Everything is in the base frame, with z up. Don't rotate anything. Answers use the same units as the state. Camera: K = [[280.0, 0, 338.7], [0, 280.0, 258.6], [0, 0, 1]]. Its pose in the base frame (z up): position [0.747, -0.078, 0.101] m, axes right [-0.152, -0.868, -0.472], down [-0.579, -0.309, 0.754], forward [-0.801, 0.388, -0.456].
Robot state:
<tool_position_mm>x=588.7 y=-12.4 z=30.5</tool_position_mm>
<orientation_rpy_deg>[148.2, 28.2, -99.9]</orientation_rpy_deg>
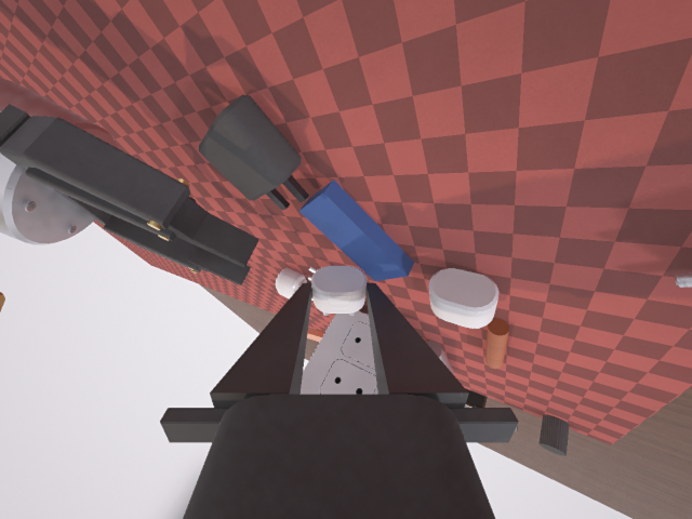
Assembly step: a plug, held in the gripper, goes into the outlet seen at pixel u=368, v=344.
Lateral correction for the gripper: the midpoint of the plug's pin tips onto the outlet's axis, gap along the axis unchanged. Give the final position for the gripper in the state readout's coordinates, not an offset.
x=590.4 y=-27.0 z=30.1
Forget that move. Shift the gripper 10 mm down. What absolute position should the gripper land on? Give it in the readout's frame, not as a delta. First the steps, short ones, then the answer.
Now at x=588.7 y=-12.4 z=30.5
Move by x=0.0 y=0.0 z=-10.0
x: 588.7 + 0.0 = 588.7
y: -12.4 + 0.0 = -12.4
z: 30.5 - 10.0 = 20.5
Answer: x=588.7 y=-12.4 z=20.5
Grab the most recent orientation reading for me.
[148.2, 28.2, -99.9]
